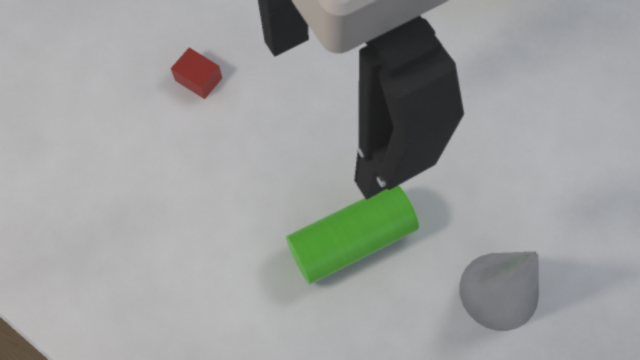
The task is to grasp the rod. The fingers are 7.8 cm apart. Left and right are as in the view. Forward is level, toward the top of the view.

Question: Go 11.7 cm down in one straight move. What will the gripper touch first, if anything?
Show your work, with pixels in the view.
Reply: Path of the gripper's tip: [330, 107] to [328, 192]
Height above the table: 13.4 cm to 1.7 cm
After 10.3 cm, a finger hits the rod at [374, 229].
Answer: The rod
